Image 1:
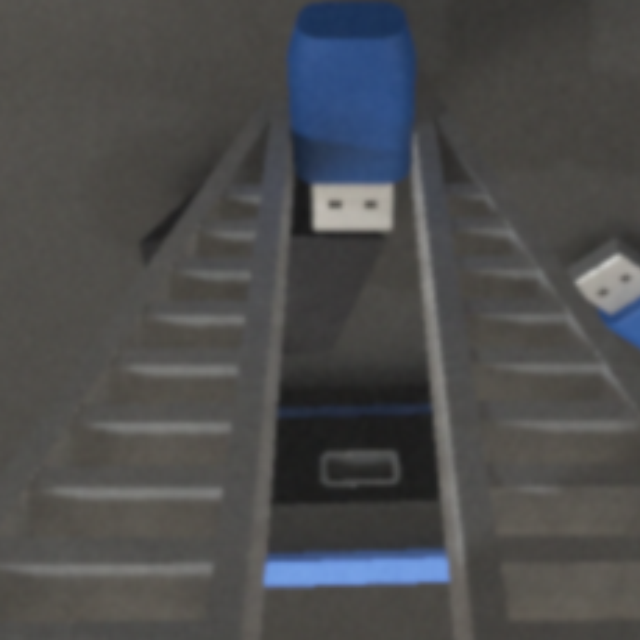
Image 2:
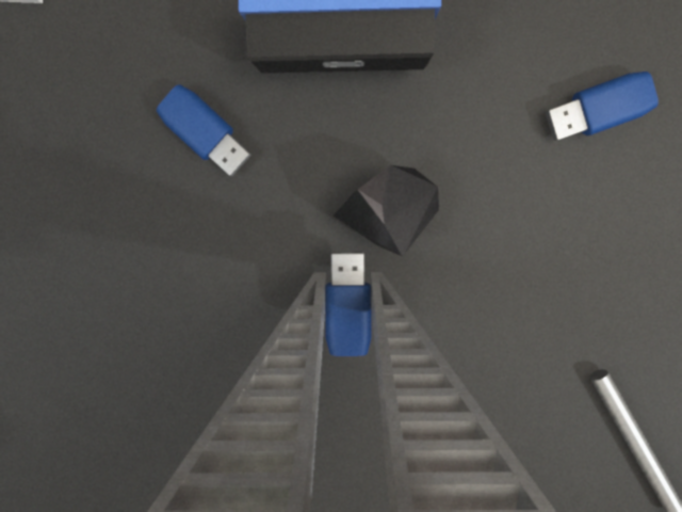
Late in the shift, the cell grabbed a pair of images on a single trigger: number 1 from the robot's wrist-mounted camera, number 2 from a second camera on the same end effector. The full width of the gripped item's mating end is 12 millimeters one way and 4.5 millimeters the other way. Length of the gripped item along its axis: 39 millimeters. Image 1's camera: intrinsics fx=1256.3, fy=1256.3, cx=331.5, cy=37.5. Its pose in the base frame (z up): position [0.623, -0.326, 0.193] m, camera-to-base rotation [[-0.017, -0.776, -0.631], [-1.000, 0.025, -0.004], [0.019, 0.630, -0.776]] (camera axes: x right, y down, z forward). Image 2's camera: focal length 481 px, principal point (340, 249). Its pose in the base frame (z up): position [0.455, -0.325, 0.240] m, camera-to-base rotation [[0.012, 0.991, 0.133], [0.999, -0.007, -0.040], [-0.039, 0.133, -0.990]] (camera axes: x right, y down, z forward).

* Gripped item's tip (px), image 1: (353, 219)
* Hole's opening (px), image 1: (360, 467)
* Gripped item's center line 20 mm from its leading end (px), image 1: (352, 123)
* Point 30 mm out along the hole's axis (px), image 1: (359, 370)
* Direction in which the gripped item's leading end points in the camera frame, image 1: [0.02, 0.78, 0.63]
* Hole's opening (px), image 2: (343, 64)
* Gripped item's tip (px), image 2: (347, 252)
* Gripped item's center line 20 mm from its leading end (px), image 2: (348, 304)
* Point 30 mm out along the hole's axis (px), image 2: (344, 149)
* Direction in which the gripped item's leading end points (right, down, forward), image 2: [-0.01, -0.99, -0.13]
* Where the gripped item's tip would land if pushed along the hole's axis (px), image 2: (345, 64)
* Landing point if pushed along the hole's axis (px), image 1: (355, 467)
